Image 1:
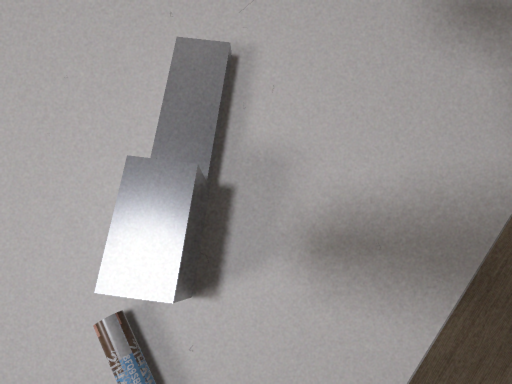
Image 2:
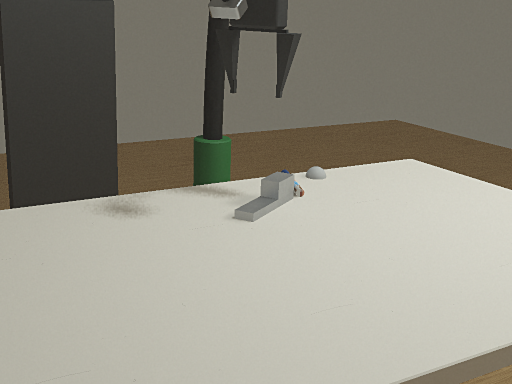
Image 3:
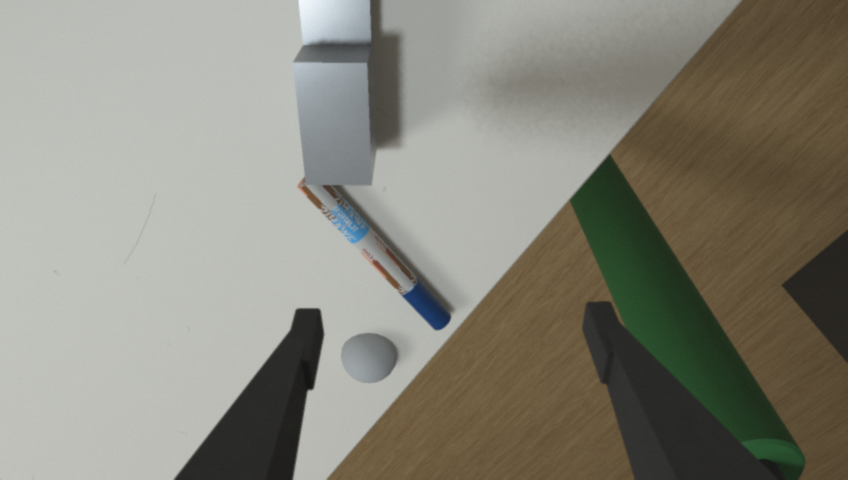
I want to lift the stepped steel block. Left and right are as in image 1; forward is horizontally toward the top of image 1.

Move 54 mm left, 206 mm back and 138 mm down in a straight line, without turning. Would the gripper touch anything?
No
